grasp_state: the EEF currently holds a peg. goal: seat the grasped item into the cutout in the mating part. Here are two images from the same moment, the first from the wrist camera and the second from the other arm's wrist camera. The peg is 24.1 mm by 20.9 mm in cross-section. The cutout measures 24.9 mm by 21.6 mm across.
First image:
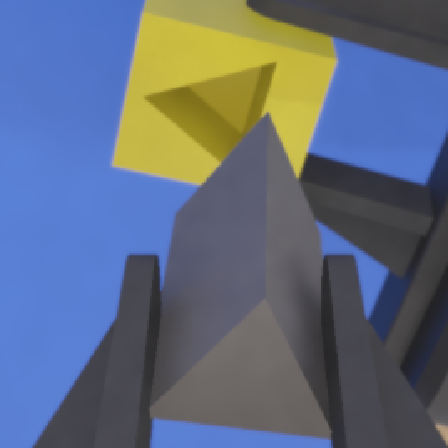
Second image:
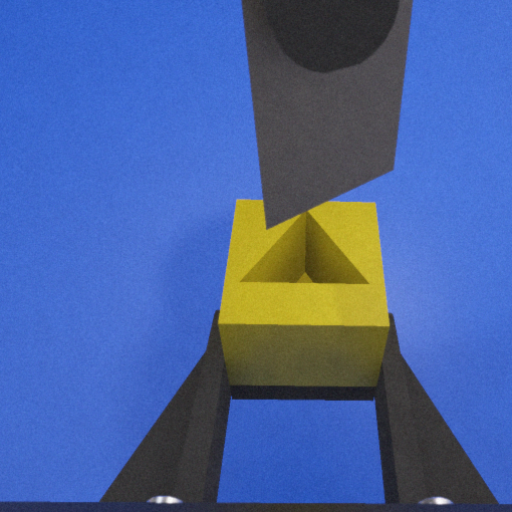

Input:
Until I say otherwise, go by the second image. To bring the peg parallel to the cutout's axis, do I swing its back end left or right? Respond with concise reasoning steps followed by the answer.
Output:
Tip at (306, 176)
10 mm back along its center line: (305, 118)
If it were straight, that would be at (307, 118)
The difference has a component of 2.8 px left
At about 6.98 px/mm, that's 2.8 / 6.98 = 0.4 mm
Its back end leans asin(0.4 / 10) = 2° that way, so its tip points right
Final answer: Right
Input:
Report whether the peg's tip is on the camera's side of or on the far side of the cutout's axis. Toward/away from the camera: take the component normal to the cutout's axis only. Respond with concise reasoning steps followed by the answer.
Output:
The second image: tip at (306, 176), cutout at (305, 256)
The first image: tip at (254, 188), cutout at (220, 114)
Let g be the gap along the axis, d the offset away from the second image's camera, and s the offset to the right in the second image
s ≈ 0.0 mm
In the second image it looks 12.6 mm out along the axis: 0.71 g + 0.71 d = 12.6
In the first image it looks 5.9 mm across the axis (right is positive): -0.98 d + 0.19 s = 5.9
Solving: g = 23.8 mm, d = -6.0 mm
Final answer: Camera's side
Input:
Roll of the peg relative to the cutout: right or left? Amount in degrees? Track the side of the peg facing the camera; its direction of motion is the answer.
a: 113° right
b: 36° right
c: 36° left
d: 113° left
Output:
b
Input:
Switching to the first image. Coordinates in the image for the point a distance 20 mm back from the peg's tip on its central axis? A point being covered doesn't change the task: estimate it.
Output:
(251, 263)
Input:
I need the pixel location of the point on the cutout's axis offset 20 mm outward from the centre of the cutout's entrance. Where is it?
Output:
(218, 168)
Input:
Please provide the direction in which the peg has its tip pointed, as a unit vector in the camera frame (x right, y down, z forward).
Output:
[0.02, -0.57, 0.82]
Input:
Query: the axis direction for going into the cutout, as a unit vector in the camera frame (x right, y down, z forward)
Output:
[-0.01, -0.54, 0.84]
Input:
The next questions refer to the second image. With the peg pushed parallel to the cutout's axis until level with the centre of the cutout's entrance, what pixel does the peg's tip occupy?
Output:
(305, 278)
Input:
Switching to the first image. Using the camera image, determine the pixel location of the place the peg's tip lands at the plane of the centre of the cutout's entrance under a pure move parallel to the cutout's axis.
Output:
(253, 122)
